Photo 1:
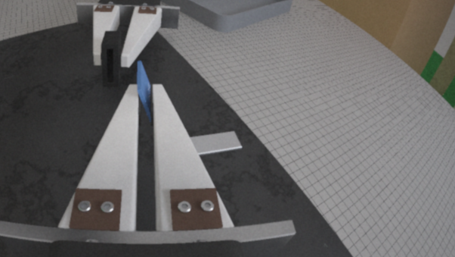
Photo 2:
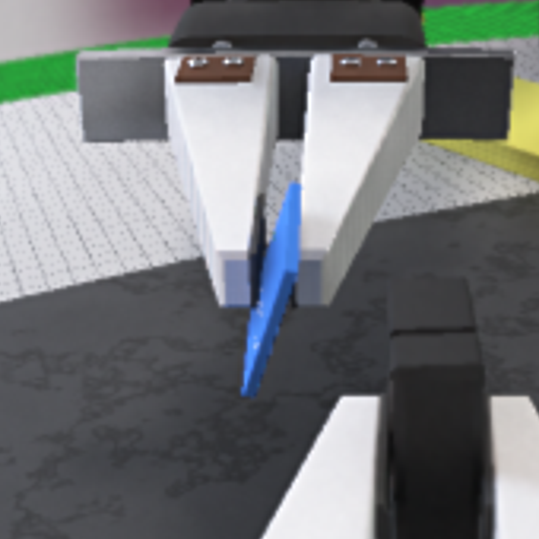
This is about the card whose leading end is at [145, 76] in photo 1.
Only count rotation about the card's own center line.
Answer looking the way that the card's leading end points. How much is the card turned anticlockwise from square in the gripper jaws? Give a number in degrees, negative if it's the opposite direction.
+18
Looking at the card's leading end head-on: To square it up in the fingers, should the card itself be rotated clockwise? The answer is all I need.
No
